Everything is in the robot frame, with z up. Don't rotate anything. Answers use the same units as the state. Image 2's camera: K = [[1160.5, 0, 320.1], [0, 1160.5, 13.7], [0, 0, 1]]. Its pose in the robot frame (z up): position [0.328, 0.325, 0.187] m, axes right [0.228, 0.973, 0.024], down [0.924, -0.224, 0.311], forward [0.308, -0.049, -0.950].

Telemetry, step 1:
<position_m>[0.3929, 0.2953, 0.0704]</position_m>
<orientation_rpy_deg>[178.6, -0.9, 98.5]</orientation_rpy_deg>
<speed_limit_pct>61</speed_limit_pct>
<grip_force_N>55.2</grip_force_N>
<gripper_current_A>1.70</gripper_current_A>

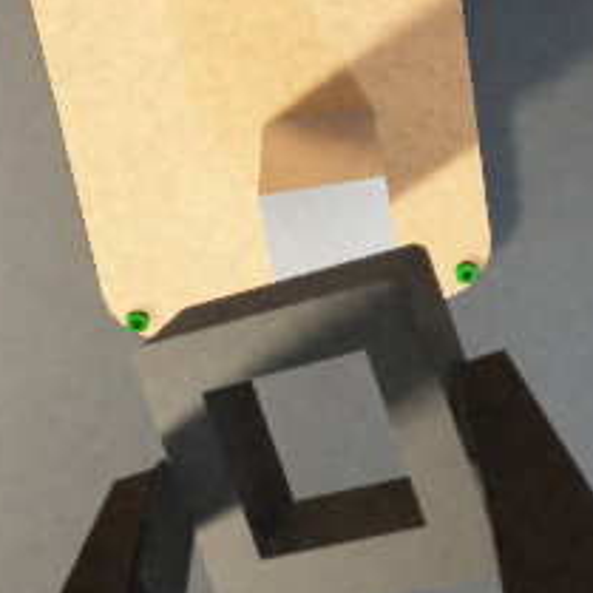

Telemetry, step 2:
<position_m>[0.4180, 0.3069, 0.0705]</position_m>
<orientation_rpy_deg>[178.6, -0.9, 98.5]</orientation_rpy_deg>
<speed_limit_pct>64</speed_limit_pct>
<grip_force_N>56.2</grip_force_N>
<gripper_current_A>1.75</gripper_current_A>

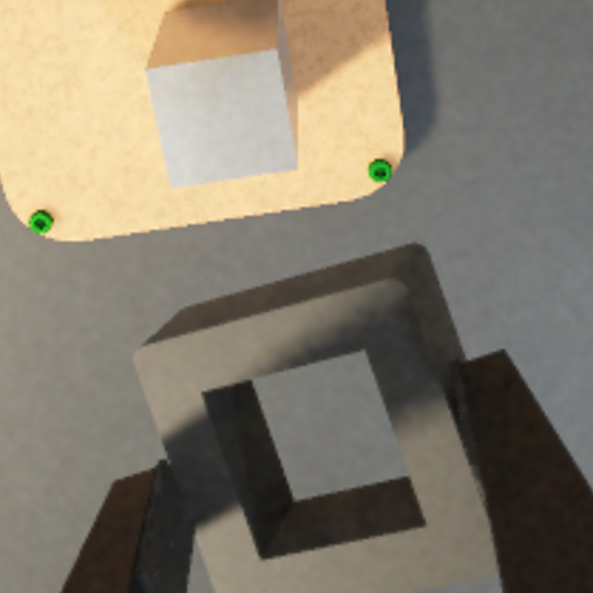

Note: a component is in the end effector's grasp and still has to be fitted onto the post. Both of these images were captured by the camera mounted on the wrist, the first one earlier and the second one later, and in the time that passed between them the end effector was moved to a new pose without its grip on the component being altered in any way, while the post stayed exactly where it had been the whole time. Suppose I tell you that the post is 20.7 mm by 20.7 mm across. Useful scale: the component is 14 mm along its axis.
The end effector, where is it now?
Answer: [0.4180, 0.3069, 0.0705]

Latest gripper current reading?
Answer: 1.75 A

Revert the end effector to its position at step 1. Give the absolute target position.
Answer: [0.3929, 0.2953, 0.0704]
